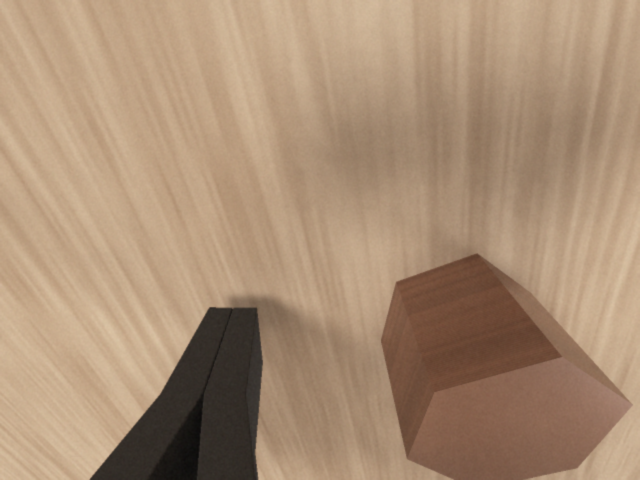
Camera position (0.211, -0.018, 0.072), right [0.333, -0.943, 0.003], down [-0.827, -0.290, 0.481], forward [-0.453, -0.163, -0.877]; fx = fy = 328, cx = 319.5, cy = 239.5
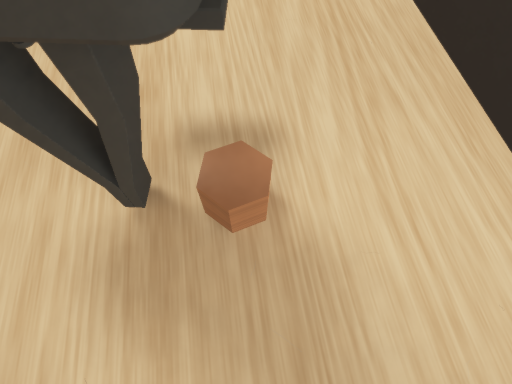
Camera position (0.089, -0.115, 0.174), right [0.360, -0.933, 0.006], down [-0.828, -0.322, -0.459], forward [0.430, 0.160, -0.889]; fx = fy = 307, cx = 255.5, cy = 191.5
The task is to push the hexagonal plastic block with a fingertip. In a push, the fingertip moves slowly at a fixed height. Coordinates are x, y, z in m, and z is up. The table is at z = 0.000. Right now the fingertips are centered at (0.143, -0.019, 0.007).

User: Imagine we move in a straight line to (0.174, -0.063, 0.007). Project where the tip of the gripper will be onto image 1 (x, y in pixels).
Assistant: (442, 294)

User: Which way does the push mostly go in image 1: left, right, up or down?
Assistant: right

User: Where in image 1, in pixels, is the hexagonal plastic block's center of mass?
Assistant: (476, 365)

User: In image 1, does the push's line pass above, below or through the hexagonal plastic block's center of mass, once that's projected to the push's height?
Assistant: Above it

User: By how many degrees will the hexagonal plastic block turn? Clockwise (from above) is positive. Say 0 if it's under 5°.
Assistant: 16
